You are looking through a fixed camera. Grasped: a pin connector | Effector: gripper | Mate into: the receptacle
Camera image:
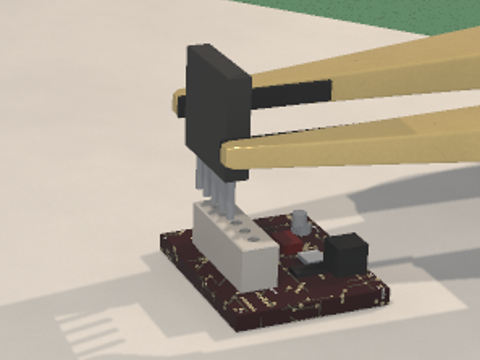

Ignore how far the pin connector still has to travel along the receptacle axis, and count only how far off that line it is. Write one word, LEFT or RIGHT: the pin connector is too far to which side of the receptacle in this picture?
LEFT
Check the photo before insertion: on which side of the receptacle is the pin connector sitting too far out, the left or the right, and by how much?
The left, 5.3 mm
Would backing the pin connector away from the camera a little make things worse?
No
